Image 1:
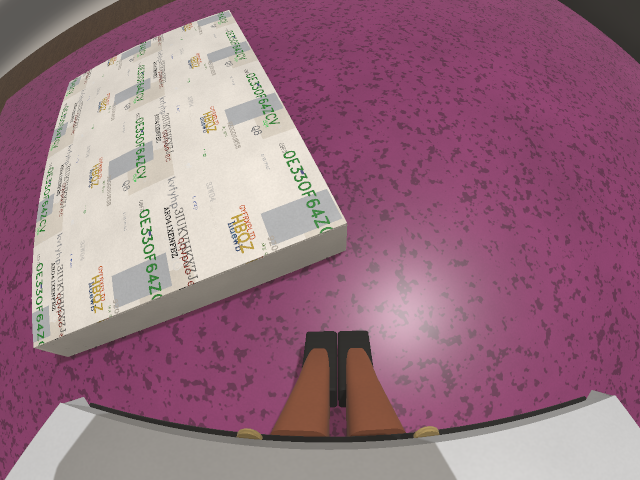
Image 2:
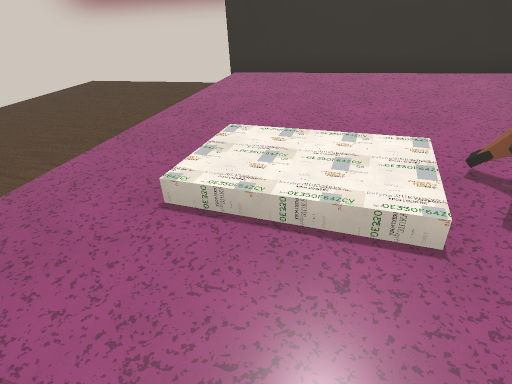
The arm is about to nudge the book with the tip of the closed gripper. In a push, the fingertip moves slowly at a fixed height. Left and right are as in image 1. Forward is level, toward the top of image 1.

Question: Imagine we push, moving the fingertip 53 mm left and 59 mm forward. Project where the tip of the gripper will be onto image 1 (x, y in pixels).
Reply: (211, 200)

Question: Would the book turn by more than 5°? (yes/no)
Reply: no

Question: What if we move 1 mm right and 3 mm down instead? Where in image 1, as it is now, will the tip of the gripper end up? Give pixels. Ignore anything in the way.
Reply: (338, 341)

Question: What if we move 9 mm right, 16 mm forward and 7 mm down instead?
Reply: (360, 300)

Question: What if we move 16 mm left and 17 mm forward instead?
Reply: (291, 294)

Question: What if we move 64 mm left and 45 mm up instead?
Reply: (92, 300)
